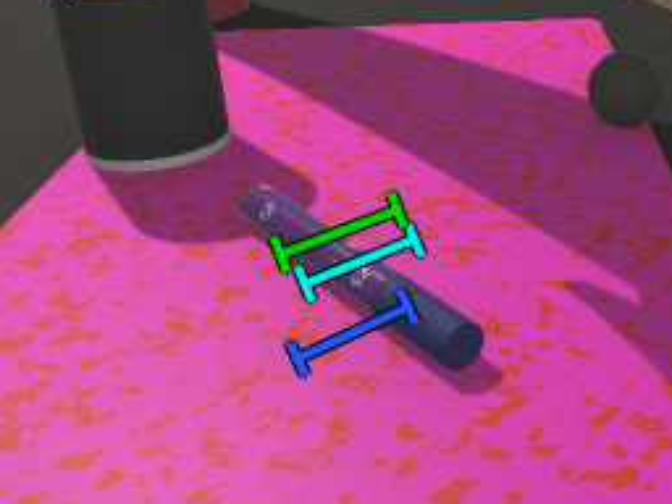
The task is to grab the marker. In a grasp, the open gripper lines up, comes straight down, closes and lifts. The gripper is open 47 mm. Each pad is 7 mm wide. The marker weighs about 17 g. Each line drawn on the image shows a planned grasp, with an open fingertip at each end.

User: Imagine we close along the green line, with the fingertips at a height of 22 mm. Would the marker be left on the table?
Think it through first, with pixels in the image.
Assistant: Open fingertips: [280, 254] and [397, 210]
Way in: clear.
Between the pads: nothing. They close 5 mm short of it.
Answer: Yes
